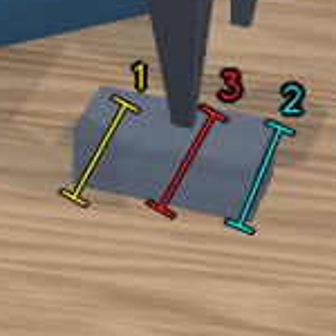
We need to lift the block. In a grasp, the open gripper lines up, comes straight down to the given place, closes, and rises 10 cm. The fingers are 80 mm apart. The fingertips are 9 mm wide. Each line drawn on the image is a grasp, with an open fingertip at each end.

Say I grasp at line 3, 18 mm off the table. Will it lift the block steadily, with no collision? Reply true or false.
true
